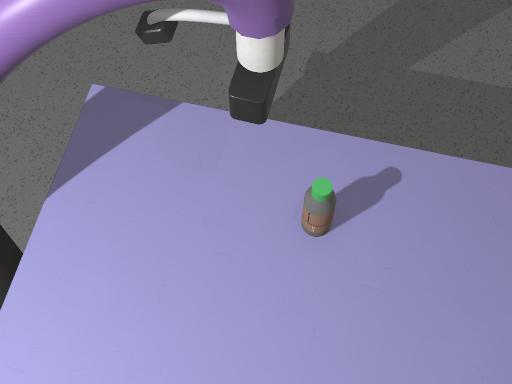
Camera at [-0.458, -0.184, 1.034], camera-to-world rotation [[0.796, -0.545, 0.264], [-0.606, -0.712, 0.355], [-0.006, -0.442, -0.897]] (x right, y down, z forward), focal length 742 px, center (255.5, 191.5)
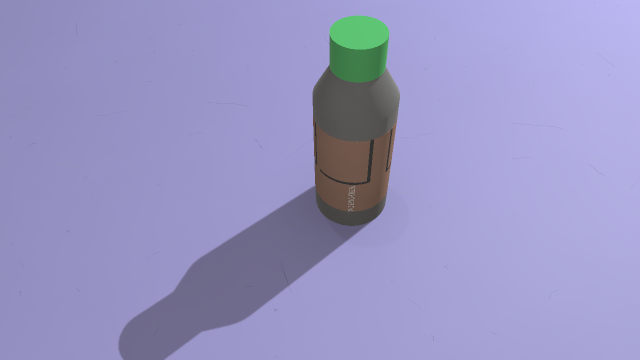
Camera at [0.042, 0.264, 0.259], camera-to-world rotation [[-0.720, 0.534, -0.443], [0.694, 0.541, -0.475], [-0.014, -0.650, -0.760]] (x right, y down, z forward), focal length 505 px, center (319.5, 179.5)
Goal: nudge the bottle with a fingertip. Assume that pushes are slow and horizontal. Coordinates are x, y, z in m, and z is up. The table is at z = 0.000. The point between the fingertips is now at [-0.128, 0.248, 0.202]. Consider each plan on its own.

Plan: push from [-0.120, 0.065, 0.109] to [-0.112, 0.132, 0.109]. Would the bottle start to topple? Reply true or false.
true

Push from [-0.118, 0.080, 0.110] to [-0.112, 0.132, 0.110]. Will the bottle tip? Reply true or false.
true
